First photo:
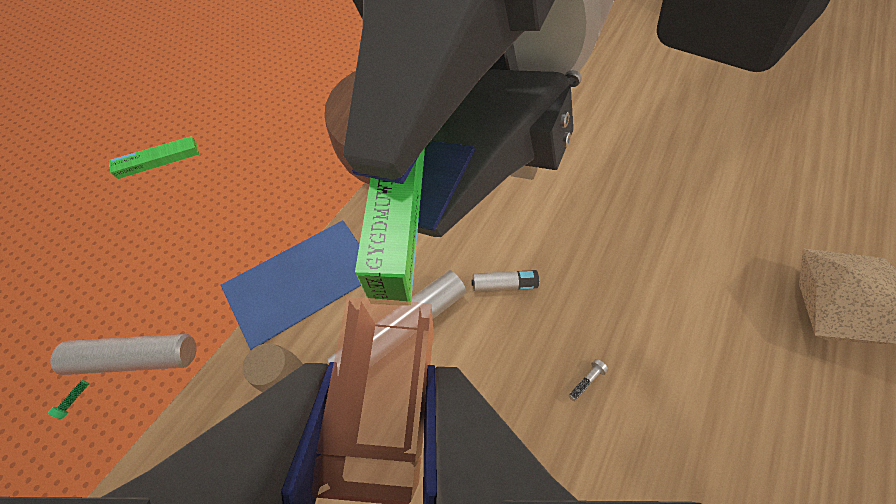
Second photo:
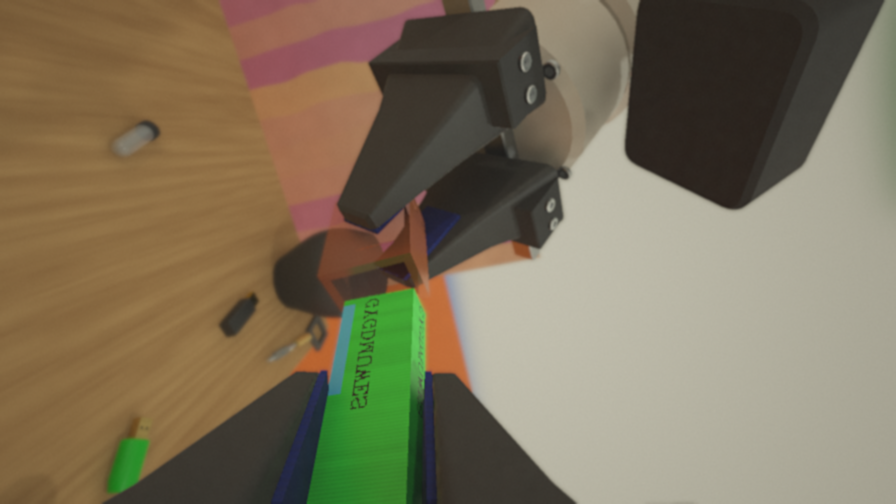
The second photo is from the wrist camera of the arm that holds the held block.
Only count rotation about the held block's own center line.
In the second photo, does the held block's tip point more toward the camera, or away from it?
away
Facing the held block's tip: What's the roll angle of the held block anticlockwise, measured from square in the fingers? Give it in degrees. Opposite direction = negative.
-19
